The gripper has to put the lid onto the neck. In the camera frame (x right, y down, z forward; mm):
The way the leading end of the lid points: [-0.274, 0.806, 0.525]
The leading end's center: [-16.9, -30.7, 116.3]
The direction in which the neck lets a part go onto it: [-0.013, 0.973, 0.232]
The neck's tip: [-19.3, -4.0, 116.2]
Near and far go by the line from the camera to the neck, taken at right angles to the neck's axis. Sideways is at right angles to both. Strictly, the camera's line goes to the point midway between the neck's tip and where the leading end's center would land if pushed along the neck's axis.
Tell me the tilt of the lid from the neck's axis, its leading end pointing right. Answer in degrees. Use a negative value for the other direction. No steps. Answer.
-12
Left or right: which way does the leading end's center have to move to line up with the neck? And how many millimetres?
3 mm left
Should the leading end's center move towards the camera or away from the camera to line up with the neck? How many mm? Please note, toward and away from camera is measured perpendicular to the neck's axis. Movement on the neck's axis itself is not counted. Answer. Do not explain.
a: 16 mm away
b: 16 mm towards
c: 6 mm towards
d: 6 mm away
c
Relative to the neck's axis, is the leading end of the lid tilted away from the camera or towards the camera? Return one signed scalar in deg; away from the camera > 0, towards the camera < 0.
22
